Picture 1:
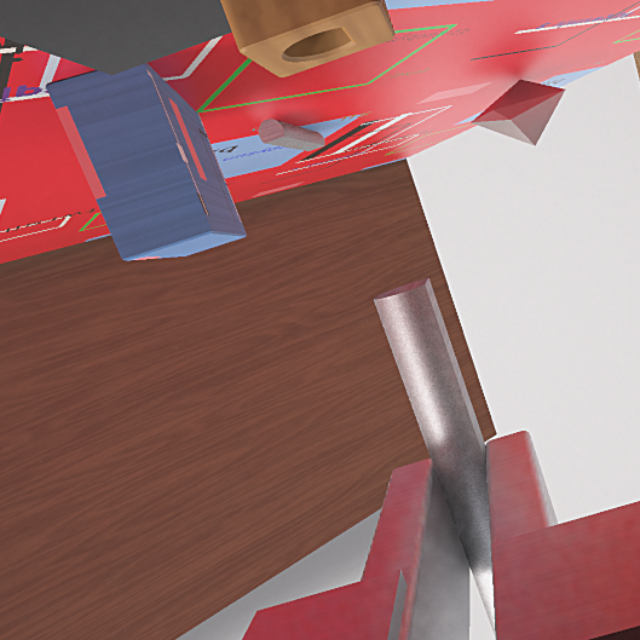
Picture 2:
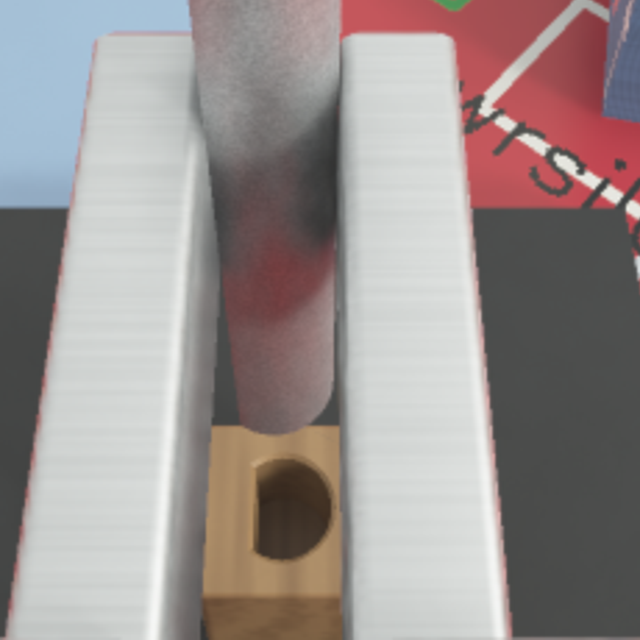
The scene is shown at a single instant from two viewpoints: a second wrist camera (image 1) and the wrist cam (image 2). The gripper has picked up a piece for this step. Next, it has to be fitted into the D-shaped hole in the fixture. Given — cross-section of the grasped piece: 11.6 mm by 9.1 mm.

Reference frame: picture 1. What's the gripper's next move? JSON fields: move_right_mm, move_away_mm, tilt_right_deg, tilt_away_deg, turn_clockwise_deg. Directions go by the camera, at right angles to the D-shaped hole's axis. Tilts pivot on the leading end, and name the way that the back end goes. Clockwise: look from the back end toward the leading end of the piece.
{"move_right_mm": 0.0, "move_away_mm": 0.0, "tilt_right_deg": 0, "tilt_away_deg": 0, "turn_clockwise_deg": 0}
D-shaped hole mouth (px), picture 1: (324, 45)
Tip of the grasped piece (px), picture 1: (407, 287)
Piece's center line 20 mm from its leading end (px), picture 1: (446, 400)
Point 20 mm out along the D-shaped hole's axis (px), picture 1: (370, 178)
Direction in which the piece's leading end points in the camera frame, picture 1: [-0.31, -0.92, -0.23]
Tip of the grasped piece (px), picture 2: (275, 377)
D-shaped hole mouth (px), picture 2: (282, 506)
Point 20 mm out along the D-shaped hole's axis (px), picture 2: (278, 444)
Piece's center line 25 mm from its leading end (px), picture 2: (267, 253)
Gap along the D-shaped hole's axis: 37.7 mm
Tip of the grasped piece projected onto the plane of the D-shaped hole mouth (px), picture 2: (282, 506)
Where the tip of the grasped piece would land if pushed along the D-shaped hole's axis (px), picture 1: (324, 45)
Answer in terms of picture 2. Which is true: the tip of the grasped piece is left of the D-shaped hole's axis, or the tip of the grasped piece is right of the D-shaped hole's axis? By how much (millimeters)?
0.1 mm right
